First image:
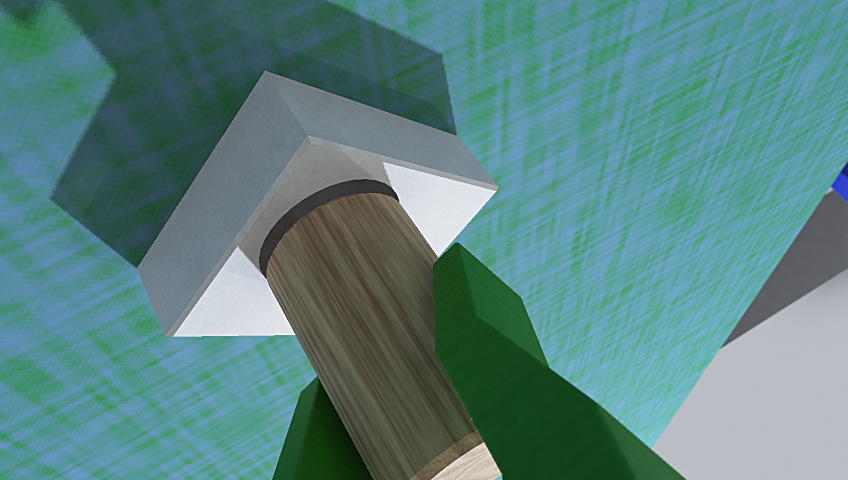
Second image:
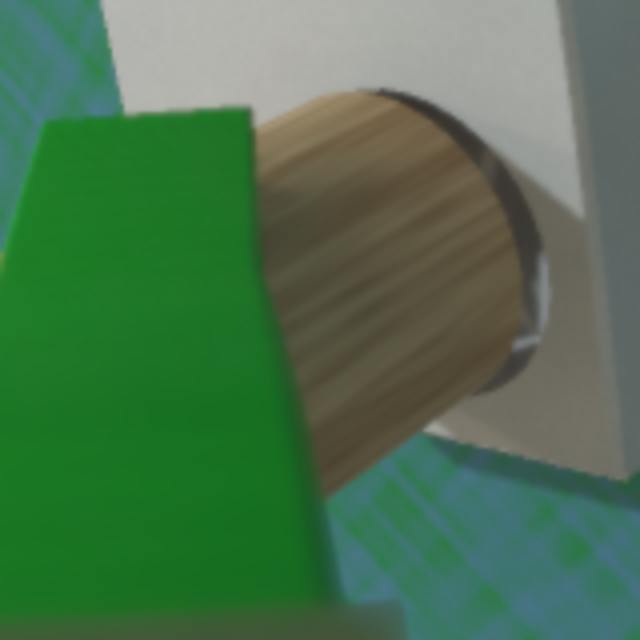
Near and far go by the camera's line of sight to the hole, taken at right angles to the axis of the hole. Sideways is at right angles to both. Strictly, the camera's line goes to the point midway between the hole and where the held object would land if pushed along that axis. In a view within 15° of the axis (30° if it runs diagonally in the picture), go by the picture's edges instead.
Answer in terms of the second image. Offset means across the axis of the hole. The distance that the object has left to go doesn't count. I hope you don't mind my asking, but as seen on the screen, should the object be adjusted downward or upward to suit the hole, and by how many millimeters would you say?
Downward, 1.0 mm
